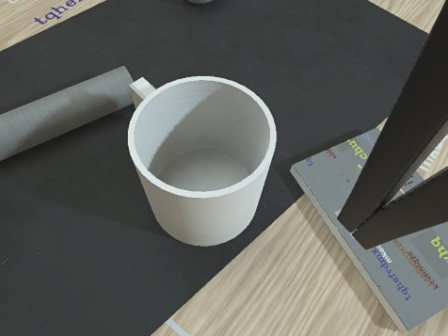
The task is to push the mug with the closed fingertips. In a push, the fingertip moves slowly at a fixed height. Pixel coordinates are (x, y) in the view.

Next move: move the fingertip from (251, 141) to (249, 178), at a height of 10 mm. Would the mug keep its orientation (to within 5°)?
No.

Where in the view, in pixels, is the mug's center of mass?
(198, 166)
